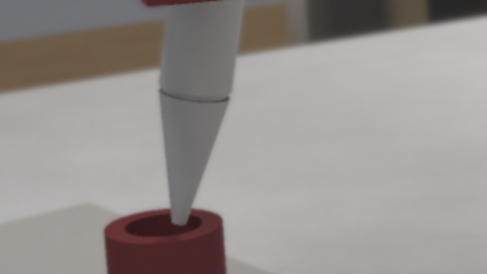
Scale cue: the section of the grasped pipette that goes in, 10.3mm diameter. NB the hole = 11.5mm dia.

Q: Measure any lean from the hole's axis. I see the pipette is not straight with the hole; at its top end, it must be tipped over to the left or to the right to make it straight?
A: It must be tipped to the left.
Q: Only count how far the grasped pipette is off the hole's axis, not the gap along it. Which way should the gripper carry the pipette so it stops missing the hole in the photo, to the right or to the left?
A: It should carry it to the left.
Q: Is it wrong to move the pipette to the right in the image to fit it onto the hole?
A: Yes
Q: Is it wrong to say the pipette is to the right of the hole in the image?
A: No
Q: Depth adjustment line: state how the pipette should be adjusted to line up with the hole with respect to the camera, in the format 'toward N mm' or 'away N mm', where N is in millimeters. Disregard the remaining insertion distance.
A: away 4.8 mm
